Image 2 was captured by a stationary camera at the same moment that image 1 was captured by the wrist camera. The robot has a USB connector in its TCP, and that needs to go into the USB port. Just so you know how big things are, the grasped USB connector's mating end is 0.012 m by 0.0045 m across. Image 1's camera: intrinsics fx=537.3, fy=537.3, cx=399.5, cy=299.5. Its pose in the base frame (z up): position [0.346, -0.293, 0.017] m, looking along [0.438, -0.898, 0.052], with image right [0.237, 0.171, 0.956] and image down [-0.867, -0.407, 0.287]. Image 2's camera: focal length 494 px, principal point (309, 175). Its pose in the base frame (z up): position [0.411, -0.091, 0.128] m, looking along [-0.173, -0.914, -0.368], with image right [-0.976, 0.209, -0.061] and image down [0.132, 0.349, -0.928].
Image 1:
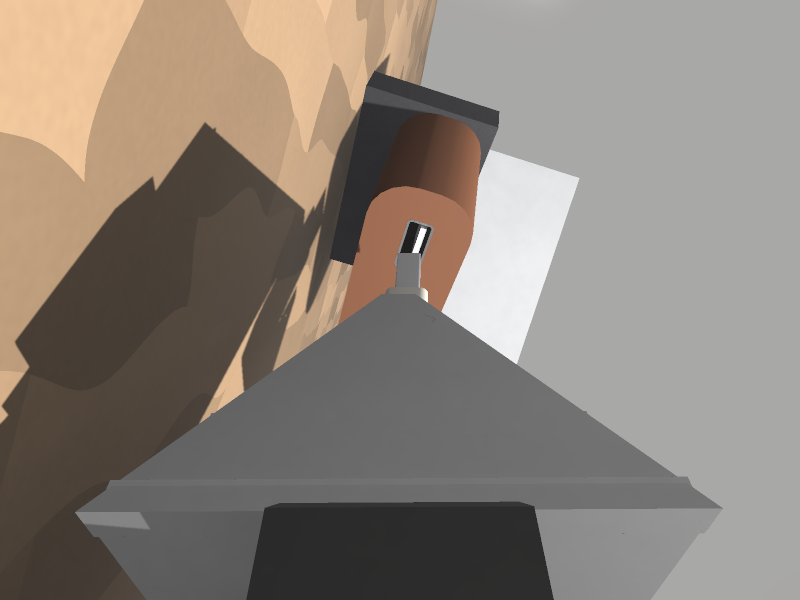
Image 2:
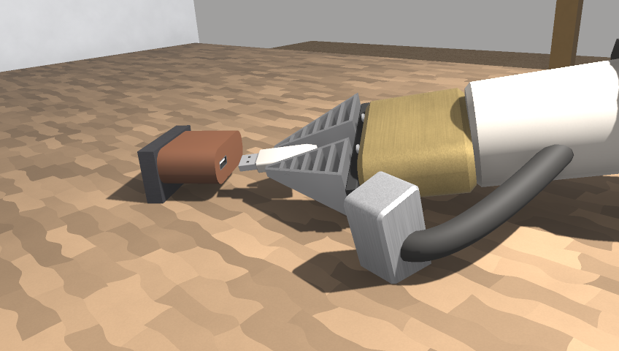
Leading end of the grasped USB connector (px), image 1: (409, 275)
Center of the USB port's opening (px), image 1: (413, 246)
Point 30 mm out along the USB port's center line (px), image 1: (390, 342)
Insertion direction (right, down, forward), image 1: [0.16, -0.65, 0.74]
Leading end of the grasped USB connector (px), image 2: (241, 163)
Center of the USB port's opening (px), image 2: (223, 162)
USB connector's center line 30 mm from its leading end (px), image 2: (286, 157)
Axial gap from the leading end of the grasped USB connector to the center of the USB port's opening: 0.0126 m
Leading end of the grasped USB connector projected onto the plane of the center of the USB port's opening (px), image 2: (222, 163)
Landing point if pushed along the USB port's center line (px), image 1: (417, 240)

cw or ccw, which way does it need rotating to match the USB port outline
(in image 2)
cw

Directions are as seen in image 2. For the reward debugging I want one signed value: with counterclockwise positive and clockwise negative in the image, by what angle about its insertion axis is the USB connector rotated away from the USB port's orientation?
15°

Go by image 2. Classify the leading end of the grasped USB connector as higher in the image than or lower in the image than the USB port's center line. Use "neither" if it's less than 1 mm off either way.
neither

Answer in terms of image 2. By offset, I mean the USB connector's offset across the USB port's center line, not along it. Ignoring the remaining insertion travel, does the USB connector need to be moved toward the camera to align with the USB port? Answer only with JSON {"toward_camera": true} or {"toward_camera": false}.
{"toward_camera": false}

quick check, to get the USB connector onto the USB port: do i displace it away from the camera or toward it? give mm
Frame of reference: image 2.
away from the camera, 2.0 mm

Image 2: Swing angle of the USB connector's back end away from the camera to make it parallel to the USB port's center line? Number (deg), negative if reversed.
1

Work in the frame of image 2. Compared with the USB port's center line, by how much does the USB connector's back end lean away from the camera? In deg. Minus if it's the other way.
-1

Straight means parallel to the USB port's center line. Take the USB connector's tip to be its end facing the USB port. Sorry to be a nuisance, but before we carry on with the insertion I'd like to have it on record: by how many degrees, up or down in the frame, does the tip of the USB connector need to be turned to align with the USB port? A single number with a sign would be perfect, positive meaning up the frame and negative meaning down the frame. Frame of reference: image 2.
+7°

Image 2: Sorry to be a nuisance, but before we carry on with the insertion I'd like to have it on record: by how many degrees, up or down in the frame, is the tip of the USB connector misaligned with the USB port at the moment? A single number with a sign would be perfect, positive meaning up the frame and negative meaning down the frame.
-7°
